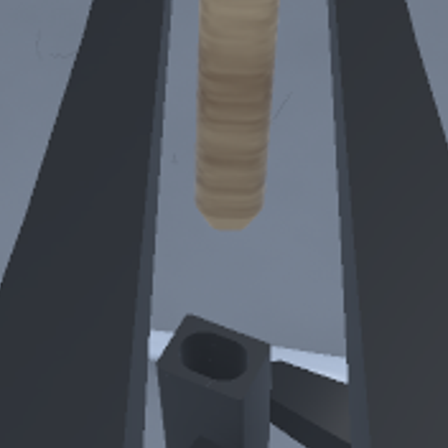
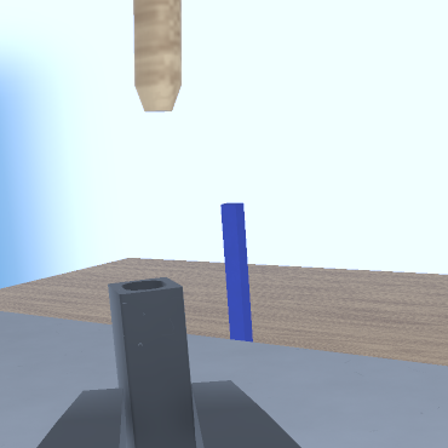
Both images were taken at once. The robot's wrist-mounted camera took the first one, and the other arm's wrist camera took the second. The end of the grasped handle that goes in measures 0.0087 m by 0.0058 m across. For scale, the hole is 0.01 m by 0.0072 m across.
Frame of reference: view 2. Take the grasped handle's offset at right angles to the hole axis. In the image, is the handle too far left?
No
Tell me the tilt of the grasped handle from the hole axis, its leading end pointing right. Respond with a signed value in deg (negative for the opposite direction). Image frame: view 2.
-5
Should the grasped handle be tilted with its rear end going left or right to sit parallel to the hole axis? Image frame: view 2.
Left
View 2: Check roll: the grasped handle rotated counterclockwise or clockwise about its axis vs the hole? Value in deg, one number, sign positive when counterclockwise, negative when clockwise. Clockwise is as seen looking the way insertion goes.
+24
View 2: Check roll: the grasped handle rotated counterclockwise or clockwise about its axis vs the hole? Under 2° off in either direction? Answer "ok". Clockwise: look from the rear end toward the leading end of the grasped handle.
Counterclockwise
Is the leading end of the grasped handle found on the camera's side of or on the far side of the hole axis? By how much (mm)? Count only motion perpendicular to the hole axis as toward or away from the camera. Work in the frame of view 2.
Far side, 0.7 mm
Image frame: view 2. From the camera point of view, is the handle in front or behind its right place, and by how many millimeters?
Behind, 0.7 mm
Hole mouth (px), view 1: (213, 355)
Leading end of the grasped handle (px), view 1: (228, 220)
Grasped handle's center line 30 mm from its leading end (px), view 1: (236, 50)
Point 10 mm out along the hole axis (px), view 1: (212, 320)
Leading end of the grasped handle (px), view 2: (158, 111)
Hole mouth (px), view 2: (144, 285)
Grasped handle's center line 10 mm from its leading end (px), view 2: (157, 46)
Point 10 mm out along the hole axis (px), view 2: (138, 225)
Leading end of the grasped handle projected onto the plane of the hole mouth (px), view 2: (173, 281)
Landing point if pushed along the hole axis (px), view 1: (230, 330)
